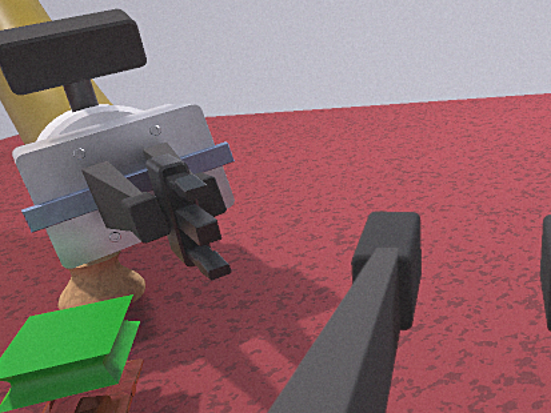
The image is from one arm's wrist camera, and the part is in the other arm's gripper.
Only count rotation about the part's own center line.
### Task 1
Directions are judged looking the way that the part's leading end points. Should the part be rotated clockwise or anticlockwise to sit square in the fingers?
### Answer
clockwise
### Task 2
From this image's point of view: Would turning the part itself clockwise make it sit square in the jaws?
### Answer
no
